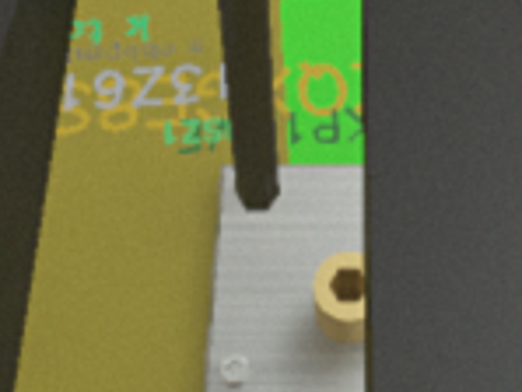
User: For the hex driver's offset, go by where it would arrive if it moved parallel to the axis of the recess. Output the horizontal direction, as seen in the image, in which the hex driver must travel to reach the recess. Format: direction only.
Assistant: right
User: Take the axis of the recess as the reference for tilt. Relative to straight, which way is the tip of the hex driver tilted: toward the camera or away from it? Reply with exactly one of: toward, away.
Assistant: toward
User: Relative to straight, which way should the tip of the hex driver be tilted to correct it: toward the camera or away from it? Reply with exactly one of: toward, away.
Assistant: away
